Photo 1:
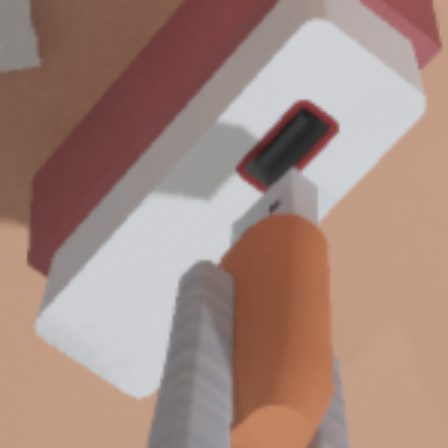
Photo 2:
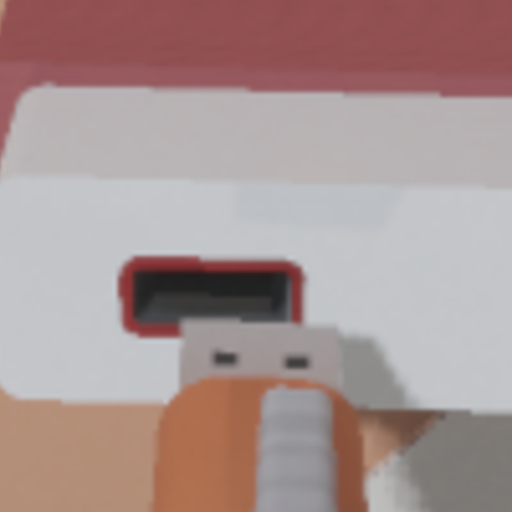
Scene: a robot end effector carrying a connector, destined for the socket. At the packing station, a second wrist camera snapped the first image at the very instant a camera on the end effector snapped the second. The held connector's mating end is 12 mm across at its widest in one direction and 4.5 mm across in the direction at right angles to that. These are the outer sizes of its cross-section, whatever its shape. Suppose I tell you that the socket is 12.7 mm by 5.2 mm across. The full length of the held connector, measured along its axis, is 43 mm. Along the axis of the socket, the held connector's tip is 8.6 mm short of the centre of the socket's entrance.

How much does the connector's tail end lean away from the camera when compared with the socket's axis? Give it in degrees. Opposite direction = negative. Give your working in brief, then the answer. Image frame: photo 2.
If it were straight, the connector would be seen about 31° from end-on
It's seen about 31° from end-on
Its tail end leans 31 - 31 = 0°
Answer: 0

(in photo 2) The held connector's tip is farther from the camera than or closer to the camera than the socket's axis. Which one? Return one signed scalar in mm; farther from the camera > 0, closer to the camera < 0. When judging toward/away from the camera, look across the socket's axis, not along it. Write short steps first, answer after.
Photo 2: tip at (259, 346), socket at (212, 298)
Photo 1: tip at (274, 205), socket at (287, 148)
Let g be the gap along the axis, d the offset away from photo 2's camera, and s the offset to the right in photo 2
s ≈ 3.9 mm
In photo 2 it looks 3.3 mm out along the axis: 0.5 g + 0.86 d - 0.02 s = 3.3
In photo 1 it looks 7.3 mm out along the axis: 0.48 g - 0.6 d + 0.65 s = 7.3
Solving: g = 8.6 mm, d = -1.1 mm
Answer: -1.1

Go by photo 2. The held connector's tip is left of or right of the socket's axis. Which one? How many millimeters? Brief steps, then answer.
Tip at (259, 346), socket at (212, 298)
Gap along the axis ≈ 8.6 mm
Pushed straight in, it lands at (261, 289)
Its miss has a component of 48.5 px right
Scale that way ≈ 12.48 px/mm
Offset = 48.5 / 12.48 = 3.9 mm
Answer: 3.9 mm right
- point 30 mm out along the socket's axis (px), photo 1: (290, 276)
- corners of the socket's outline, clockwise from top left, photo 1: (303, 105), (332, 127), (272, 191), (242, 170)
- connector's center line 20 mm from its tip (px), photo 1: (271, 298)
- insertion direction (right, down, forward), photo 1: [0.00, -0.38, 0.92]
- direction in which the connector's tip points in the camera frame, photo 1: [0.02, -0.40, 0.92]
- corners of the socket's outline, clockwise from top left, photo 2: (133, 267), (292, 272), (290, 328), (133, 324)
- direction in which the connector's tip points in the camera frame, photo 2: [-0.02, -0.39, 0.92]
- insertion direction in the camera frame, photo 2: [0.00, -0.38, 0.92]
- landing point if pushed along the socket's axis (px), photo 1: (274, 172)
